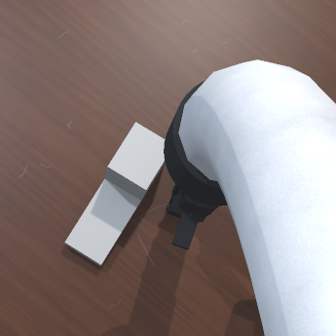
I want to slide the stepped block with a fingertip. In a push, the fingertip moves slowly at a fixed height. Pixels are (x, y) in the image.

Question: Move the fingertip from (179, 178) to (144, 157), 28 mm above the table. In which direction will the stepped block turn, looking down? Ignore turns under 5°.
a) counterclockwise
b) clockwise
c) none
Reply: a
